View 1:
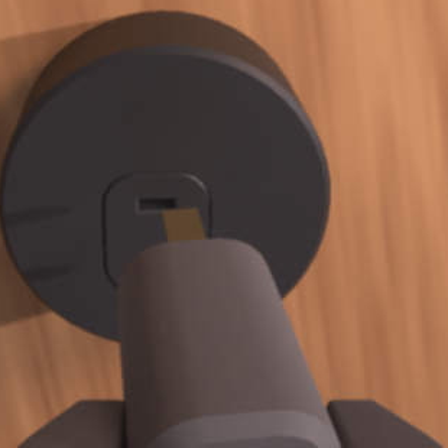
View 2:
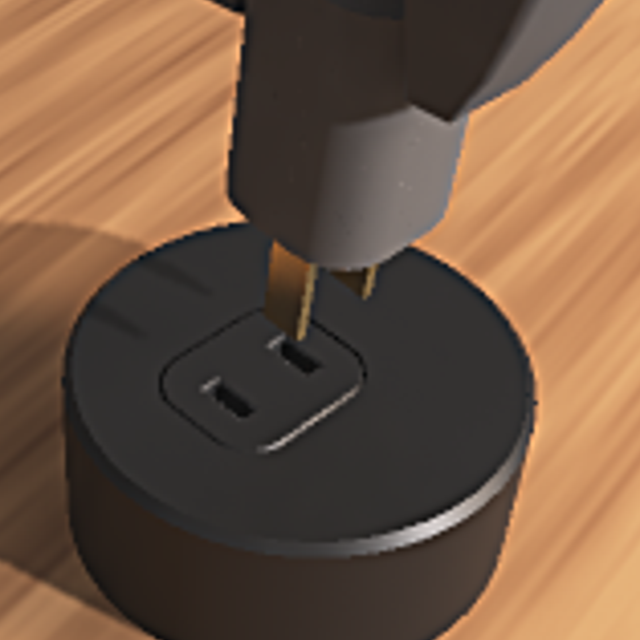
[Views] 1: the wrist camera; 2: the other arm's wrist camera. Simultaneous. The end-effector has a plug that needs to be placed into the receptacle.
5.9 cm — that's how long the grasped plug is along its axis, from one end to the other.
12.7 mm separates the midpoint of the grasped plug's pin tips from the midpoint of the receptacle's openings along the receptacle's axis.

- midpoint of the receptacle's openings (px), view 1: (157, 234)
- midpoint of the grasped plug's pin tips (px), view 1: (179, 243)
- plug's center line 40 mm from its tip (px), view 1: (214, 398)
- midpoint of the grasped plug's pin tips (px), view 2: (316, 306)
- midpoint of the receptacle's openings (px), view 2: (262, 376)
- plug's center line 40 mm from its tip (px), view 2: (359, 67)
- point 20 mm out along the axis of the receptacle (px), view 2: (271, 267)
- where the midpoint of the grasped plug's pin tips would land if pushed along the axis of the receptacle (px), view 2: (309, 373)
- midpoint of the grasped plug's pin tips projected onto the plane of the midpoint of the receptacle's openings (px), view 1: (176, 209)
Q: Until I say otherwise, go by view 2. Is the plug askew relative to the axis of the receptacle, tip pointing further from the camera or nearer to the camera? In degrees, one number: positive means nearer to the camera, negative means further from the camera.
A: -3
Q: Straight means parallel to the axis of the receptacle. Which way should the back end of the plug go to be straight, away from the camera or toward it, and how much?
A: Away from the camera, 3 degrees.
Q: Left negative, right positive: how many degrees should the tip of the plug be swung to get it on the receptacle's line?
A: 3°
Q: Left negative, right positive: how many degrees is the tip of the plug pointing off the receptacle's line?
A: -3°
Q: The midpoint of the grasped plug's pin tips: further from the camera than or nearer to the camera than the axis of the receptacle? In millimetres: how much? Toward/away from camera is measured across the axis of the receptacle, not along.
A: further, 1.4 mm
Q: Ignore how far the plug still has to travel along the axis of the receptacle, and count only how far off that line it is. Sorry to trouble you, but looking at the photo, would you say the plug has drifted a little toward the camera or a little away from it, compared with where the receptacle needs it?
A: away
